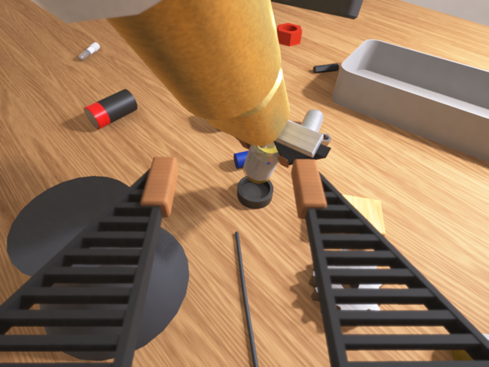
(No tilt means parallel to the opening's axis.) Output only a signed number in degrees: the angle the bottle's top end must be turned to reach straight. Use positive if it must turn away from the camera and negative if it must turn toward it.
12
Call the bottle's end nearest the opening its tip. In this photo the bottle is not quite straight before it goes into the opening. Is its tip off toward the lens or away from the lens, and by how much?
Away from the lens, 12°
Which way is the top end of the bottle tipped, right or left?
It's tipped right.
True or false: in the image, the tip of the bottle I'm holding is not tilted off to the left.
False
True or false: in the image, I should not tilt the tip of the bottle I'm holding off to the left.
True
